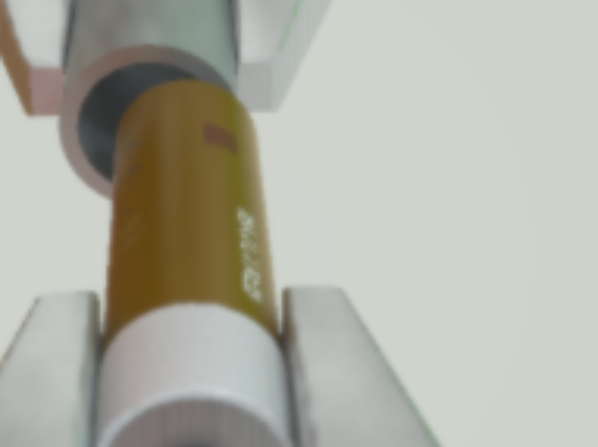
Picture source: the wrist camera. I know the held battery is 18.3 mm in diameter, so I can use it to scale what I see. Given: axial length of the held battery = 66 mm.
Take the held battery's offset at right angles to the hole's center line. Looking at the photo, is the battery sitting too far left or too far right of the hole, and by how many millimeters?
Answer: Too far right, 4.7 mm
